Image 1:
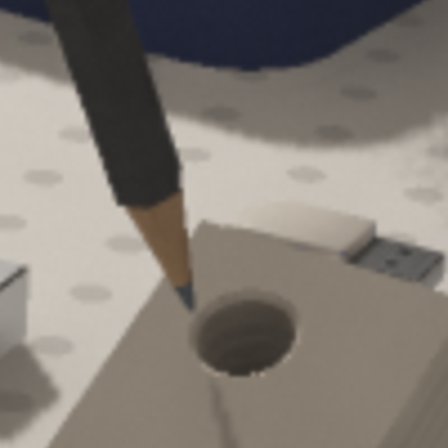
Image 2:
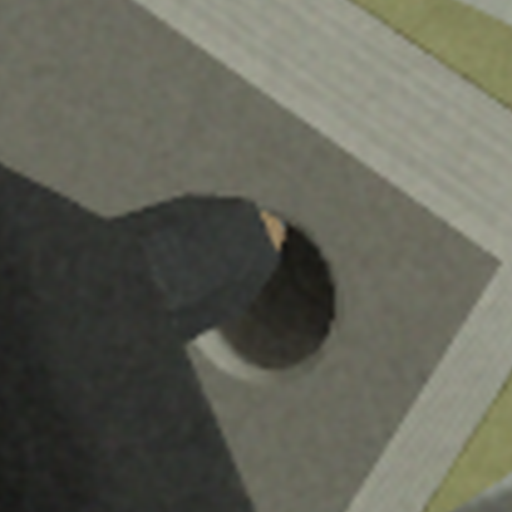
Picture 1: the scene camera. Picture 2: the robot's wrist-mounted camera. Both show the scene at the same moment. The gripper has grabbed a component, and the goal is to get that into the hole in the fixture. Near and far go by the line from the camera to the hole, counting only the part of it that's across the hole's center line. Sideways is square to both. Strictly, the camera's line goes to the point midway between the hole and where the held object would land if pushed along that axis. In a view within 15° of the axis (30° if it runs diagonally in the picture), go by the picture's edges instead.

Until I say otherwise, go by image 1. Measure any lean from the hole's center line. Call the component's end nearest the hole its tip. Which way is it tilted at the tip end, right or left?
right

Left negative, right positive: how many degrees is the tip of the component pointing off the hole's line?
5°
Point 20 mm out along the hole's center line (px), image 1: (219, 216)
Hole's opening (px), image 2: (258, 295)
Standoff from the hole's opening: 2.1 mm
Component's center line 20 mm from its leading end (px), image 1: (144, 172)

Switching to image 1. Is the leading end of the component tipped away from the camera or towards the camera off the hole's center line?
Towards

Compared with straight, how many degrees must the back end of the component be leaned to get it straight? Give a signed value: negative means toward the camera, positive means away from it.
-12°
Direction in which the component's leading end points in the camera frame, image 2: [0.35, -0.01, 0.94]
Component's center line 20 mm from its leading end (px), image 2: (210, 255)
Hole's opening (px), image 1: (244, 333)

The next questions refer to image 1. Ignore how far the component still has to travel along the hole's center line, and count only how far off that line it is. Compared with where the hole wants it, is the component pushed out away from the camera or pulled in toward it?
Pushed out
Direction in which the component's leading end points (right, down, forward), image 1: [0.27, 0.69, 0.67]
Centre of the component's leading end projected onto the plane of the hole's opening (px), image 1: (194, 321)
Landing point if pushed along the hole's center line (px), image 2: (292, 221)
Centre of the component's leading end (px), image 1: (191, 309)
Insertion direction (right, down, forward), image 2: [0.53, -0.12, 0.84]
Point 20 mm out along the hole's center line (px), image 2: (134, 356)
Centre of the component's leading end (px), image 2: (279, 227)

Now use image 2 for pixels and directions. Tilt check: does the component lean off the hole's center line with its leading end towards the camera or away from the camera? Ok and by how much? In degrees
13° away

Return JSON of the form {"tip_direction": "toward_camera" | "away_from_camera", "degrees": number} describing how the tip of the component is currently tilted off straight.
{"tip_direction": "away_from_camera", "degrees": 13}

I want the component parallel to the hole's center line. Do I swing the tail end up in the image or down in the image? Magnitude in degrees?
0°
